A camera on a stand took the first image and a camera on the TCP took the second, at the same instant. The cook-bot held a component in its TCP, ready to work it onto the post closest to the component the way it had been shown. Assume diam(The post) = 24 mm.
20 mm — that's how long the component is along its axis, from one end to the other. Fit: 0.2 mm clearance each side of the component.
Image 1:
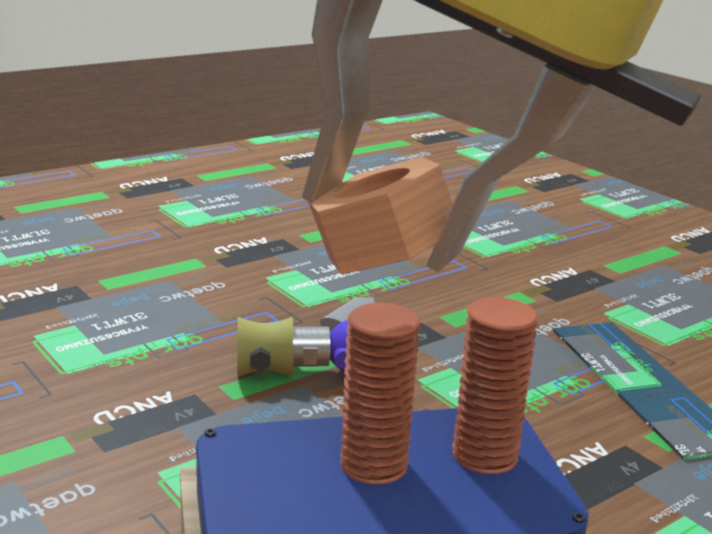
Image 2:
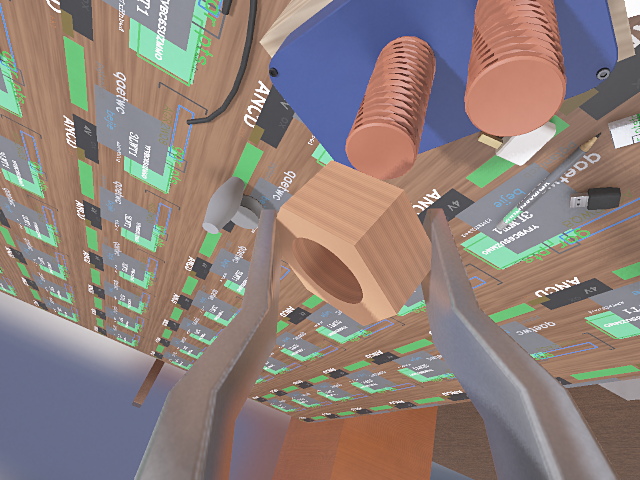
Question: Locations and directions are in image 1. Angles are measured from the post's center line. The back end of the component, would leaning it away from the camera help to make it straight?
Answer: No
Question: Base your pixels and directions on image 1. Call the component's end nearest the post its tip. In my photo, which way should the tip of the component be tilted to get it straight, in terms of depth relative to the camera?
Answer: Away from the camera
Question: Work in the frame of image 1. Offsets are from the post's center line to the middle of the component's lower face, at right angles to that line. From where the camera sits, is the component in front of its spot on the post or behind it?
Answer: in front
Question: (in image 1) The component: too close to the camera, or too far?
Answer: Too close
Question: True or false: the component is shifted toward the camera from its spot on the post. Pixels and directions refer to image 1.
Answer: True
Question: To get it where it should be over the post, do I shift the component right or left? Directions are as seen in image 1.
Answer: left
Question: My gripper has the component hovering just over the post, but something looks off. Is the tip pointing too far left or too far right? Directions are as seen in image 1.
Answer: Too far right.
